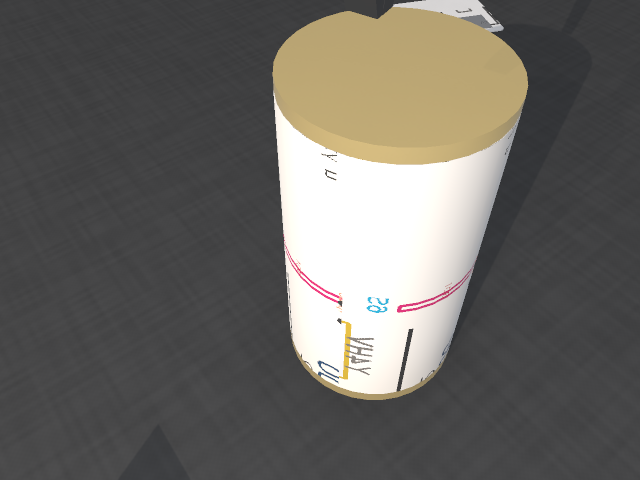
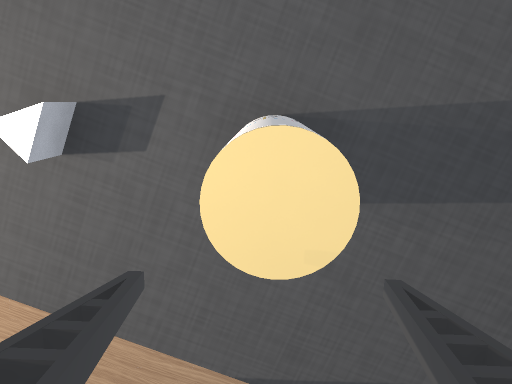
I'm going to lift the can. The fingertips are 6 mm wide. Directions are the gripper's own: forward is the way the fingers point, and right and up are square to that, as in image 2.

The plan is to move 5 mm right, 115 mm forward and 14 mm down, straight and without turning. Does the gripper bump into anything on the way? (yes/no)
no

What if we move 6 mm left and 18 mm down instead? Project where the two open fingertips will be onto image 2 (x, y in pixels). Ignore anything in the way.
(127, 328) and (358, 336)

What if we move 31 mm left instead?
(48, 276) and (284, 284)

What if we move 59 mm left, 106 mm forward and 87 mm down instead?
(114, 321) and (229, 325)

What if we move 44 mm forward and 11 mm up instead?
(176, 207) and (354, 212)

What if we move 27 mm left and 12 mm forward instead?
(79, 261) and (295, 268)

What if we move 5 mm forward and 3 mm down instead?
(149, 281) and (378, 288)
